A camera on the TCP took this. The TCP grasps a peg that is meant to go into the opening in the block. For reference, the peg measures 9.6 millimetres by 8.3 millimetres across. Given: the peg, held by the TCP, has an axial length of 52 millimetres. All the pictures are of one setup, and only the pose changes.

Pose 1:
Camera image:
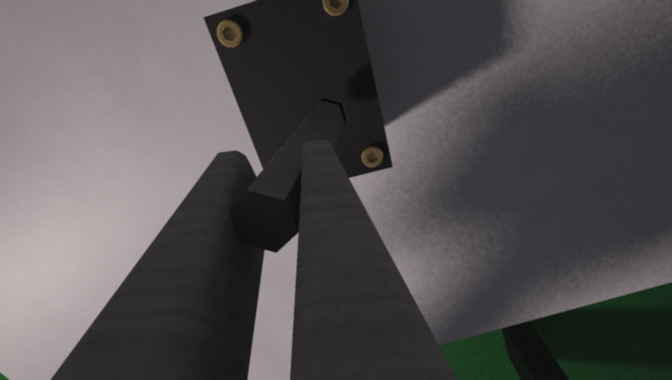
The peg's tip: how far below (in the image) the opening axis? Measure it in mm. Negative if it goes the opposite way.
-1.7

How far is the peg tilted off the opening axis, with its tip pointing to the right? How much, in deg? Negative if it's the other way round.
8

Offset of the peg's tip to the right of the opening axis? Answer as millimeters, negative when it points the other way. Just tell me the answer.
-0.4

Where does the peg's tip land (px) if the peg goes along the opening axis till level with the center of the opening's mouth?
(327, 111)

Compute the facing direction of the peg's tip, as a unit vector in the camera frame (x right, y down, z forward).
[0.13, -0.45, 0.88]

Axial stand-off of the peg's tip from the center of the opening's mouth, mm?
Can't tell exactly from nearly end-on: probably 4 to 15 mm. A look from the side would help.

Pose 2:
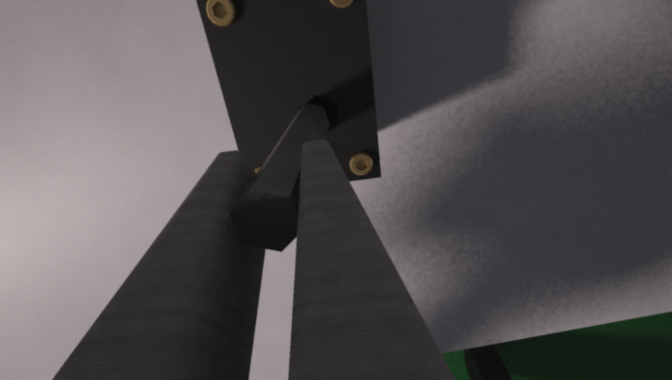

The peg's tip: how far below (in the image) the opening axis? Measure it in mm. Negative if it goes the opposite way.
0.9

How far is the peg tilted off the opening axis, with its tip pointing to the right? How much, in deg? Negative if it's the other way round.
3

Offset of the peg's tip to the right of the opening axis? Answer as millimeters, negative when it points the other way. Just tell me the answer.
-2.1

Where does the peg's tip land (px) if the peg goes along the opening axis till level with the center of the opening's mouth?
(312, 119)

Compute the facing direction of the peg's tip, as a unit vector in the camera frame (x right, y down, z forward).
[0.04, -0.44, 0.90]

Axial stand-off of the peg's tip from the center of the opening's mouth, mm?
Can't tell exactly from nearly end-on: probably 0 to 7 mm. A look from the side would help.

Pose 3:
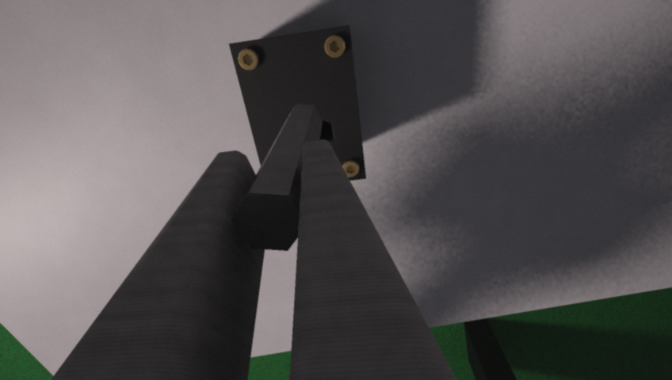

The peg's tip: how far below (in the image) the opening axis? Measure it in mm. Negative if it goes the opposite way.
-12.3

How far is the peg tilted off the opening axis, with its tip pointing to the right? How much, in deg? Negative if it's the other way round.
-1

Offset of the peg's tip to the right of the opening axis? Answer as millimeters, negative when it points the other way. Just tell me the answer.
-1.9

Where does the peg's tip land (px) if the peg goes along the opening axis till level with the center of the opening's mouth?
(313, 98)

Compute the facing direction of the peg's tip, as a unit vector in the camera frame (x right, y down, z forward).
[0.00, -0.44, 0.90]

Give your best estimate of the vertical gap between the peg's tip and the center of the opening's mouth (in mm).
28.5 mm

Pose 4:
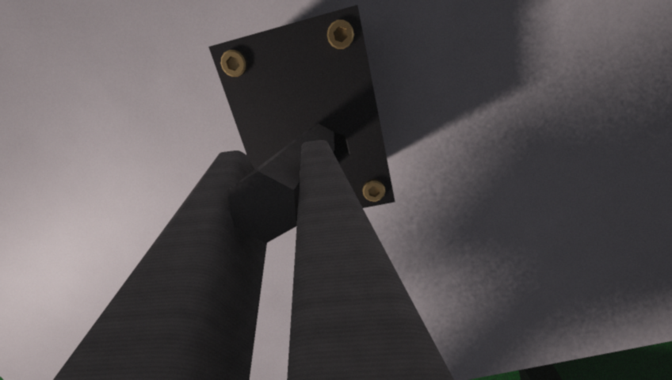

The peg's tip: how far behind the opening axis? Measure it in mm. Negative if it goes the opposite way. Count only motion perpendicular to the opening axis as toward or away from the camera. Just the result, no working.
-1.7

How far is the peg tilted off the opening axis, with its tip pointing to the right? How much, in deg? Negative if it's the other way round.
3

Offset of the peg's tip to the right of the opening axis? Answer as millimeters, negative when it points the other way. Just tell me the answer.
-3.7

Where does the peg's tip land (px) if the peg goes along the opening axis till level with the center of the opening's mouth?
(320, 138)

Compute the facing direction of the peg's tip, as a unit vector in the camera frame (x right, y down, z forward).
[0.09, -0.30, 0.95]

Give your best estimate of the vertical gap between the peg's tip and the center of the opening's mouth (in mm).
2.7 mm
